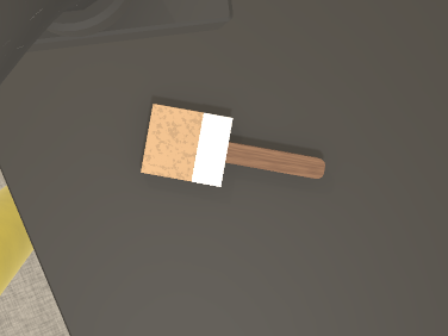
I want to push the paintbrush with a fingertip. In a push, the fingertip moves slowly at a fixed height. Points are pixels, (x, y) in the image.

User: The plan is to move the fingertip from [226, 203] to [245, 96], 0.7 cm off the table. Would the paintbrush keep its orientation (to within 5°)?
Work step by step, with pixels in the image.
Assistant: In the image, it goes mostly up.
The center of mass is at [215, 149].
The push's line passes right of the center of mass.
Pushing up, right of the center of mass, turns it counterclockwise.
Answer: No
